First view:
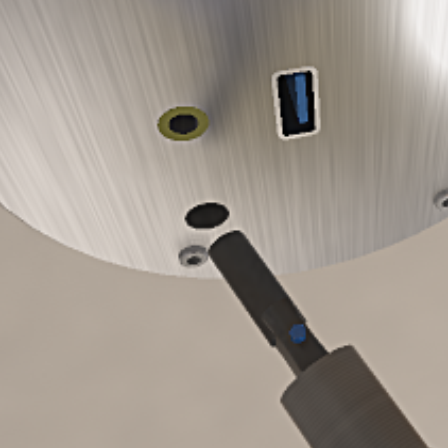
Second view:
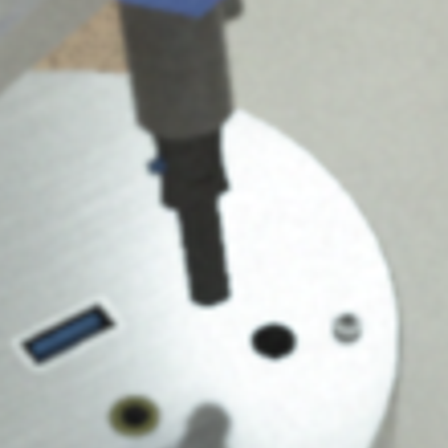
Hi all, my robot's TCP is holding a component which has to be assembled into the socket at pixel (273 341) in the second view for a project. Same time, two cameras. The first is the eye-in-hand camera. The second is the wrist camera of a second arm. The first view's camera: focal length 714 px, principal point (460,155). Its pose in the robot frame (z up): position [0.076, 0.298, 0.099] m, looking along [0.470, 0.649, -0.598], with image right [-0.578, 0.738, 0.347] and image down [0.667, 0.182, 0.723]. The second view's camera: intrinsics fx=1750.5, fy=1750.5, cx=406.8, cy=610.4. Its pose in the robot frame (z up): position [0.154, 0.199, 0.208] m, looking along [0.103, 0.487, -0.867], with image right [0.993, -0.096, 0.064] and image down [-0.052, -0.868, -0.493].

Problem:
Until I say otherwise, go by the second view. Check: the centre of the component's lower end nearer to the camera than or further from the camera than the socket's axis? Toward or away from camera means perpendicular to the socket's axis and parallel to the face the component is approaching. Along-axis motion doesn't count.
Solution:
Nearer

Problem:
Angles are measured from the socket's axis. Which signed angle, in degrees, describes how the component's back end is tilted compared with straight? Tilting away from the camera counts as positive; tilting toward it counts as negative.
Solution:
+21.1°

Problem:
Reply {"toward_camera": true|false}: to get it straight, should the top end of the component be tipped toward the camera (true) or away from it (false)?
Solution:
{"toward_camera": true}

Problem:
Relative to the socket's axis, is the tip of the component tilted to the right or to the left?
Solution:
Right

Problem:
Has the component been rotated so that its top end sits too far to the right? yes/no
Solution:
no

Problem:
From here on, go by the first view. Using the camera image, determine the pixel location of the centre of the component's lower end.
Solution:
(225,243)

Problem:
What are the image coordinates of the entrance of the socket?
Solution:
(207,216)

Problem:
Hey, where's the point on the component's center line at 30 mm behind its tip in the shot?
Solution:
(342,409)

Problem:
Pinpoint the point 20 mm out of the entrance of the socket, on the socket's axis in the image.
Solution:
(225,321)

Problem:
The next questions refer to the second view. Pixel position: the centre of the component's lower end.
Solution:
(211,298)

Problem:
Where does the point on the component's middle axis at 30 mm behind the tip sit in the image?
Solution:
(178,69)

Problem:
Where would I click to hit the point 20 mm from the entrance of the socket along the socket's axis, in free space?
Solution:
(273,239)

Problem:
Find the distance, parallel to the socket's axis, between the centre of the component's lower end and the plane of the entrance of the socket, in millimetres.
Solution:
12 mm

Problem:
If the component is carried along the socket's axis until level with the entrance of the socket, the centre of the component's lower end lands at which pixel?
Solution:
(214,357)

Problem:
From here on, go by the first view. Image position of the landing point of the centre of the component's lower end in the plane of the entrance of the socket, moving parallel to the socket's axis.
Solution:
(214,182)

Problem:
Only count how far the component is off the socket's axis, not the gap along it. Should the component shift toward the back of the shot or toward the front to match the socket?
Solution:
Toward the back
